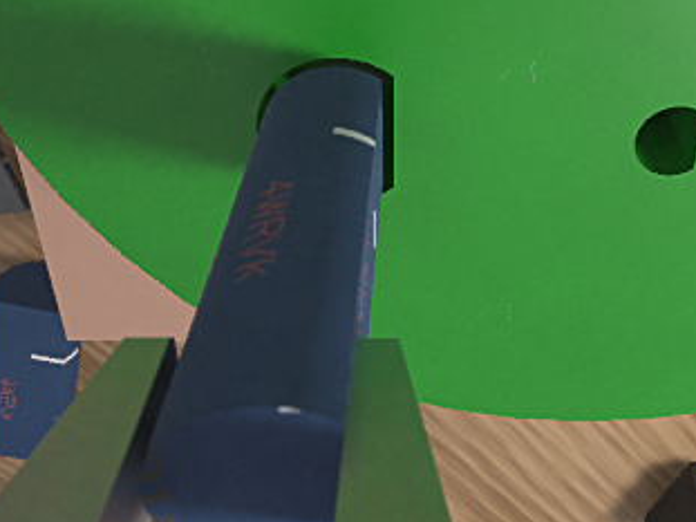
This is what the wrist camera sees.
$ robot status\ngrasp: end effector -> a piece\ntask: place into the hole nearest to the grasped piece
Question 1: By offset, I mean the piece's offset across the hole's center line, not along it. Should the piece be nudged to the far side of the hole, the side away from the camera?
Yes
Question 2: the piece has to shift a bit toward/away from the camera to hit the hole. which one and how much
away, 1 mm
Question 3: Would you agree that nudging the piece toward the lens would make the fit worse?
Yes
